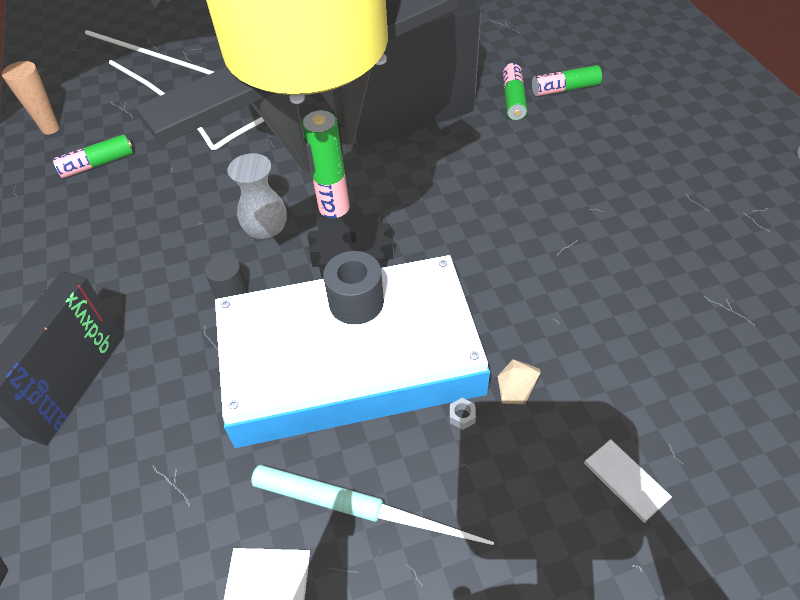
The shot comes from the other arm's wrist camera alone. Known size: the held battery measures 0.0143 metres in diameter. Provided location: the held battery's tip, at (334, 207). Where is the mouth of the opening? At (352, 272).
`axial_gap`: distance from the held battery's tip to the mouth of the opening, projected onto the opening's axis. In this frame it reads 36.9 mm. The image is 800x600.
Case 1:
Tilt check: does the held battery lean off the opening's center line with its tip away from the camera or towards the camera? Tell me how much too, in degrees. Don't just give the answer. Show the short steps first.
Tip at (334, 207)
50 mm back along its center line: (319, 121)
If it were straight, that would be at (320, 118)
The difference has a component of 2.6 px towards the camera
At about 1.55 px/mm, that's 2.6 / 1.55 = 1.7 mm
Its tail end leans asin(1.7 / 50) = 2° that way, so its tip points away from the camera
Final answer: 2 degrees away
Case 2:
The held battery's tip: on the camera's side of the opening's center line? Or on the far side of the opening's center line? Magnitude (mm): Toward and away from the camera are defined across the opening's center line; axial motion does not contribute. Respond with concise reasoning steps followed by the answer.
Tip at (334, 207), opening at (352, 272)
Gap along the axis ≈ 36.9 mm
Pushed straight in, it lands at (342, 259)
Its miss has a component of 13.8 px away from the camera
Scale that way ≈ 1.51 px/mm
Offset = 13.8 / 1.51 = 9.1 mm
Final answer: 9.1 mm to the far side
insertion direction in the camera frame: [0.03, 0.60, 0.80]
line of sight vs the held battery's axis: 44 degrees
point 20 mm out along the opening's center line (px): (348, 245)
